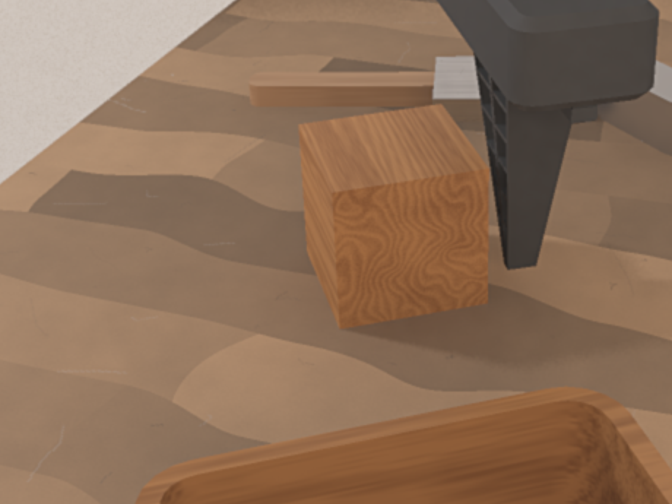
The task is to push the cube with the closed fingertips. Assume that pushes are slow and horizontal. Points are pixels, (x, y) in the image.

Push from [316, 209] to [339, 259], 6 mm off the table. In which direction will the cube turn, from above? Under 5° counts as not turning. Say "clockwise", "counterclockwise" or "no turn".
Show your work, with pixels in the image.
In the image, it goes mostly down.
The center of mass is at [392, 213]. Projected to the push's height, it's at [393, 264].
The push's line passes left of the center of mass.
Pushing down, left of the center of mass, turns it counterclockwise.
Answer: counterclockwise
